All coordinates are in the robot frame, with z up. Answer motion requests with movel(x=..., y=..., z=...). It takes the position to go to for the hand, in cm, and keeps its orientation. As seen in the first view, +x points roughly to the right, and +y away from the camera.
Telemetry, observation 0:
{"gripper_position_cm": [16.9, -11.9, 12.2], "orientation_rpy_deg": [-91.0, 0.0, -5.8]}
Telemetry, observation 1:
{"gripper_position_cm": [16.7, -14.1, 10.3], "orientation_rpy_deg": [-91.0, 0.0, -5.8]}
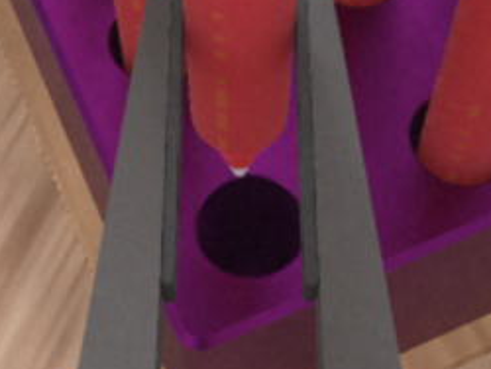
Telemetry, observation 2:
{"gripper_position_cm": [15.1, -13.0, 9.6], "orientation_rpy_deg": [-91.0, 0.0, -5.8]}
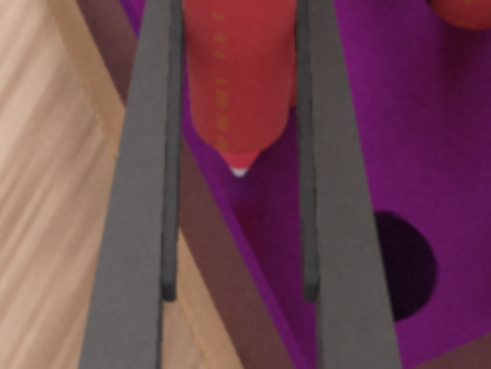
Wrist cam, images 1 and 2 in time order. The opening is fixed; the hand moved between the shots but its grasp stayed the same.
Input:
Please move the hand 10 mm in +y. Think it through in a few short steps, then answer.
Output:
Now at [15.1, -13.0, 9.6]
Move by [0.0, 1.0, 0.0]
x: 15.1 + 0.0 = 15.1
y: -13.0 + 1.0 = -12.0
z: 9.6 + 0.0 = 9.6
Answer: movel(x=15.1, y=-12.0, z=9.6)
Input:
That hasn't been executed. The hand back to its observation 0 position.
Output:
movel(x=16.9, y=-11.9, z=12.2)
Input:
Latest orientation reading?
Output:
[-91.0, 0.0, -5.8]
